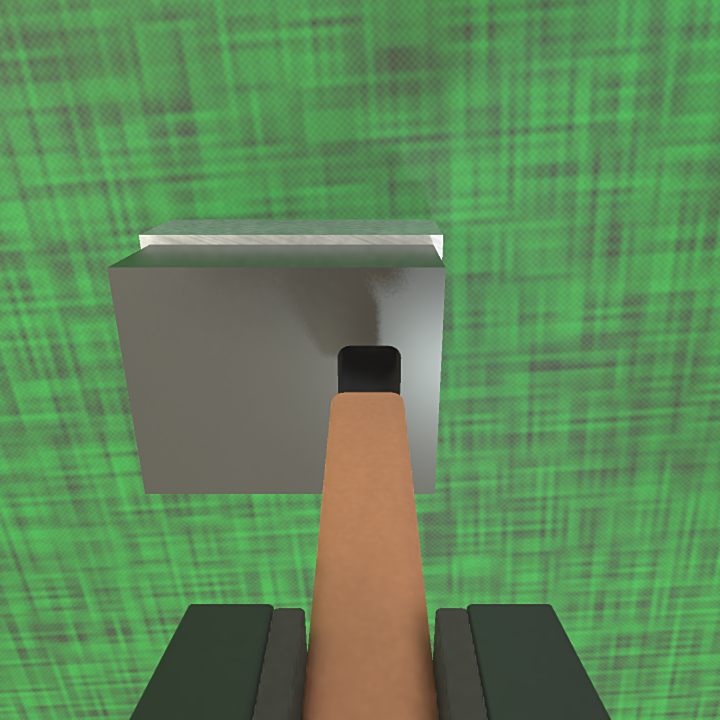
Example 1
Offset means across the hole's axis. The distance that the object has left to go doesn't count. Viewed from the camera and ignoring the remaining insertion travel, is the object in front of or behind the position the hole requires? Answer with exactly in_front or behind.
in_front

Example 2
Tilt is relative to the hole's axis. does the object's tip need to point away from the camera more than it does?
yes

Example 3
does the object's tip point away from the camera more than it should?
no
